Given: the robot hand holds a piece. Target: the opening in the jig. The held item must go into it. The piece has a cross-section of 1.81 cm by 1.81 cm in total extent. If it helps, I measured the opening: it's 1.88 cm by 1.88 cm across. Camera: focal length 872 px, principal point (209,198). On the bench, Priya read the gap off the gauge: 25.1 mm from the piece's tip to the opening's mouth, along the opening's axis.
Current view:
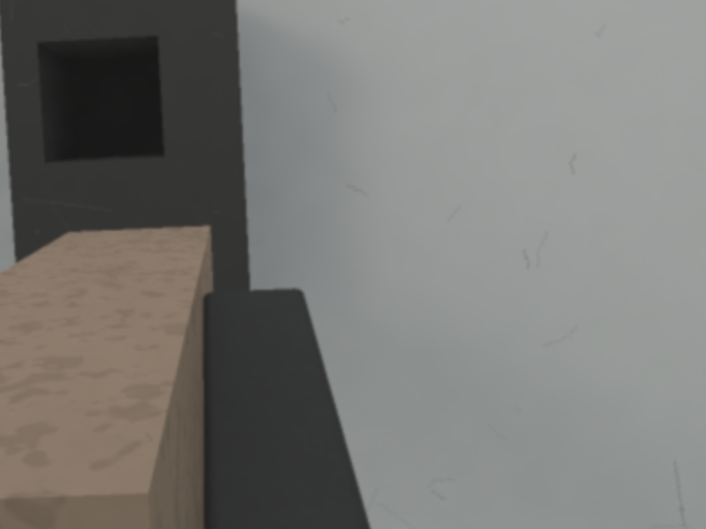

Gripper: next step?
Shift the piece 8.6 mm to the left and 26.6 mm toward the top of the picture. Then slide it straight in.
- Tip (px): (143,299)
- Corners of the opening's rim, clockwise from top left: (36,41), (158,35), (164,157), (44,163)
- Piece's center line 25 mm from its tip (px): (117,345)
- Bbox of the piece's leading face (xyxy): [68, 226, 216, 371]
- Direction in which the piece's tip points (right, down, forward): [0.02, -0.07, 1.00]
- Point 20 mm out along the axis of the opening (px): (80,93)
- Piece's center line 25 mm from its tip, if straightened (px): (120,345)
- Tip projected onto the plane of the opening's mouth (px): (157,269)
